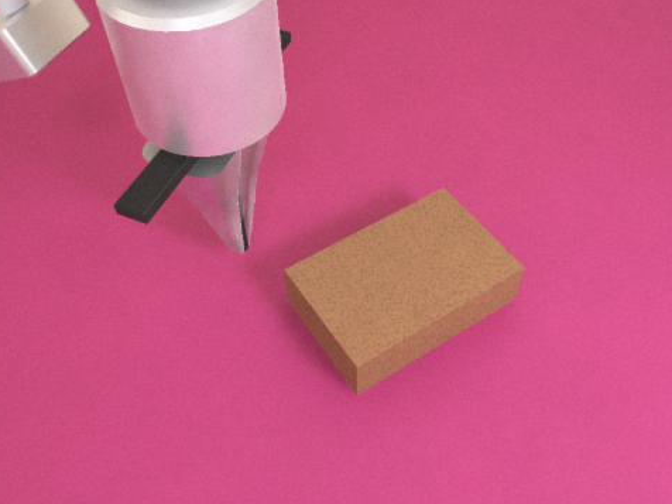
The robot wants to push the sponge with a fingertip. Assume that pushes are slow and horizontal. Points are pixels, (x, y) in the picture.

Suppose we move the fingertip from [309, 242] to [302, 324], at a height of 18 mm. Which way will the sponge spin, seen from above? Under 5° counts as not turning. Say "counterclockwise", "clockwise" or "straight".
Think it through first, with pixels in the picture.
In the picture, it goes mostly down.
The center of mass is at [402, 284]. Projected to the push's height, it's at [403, 280].
The push's line passes left of the center of mass.
Pushing down, left of the center of mass, turns it counterclockwise.
Answer: counterclockwise
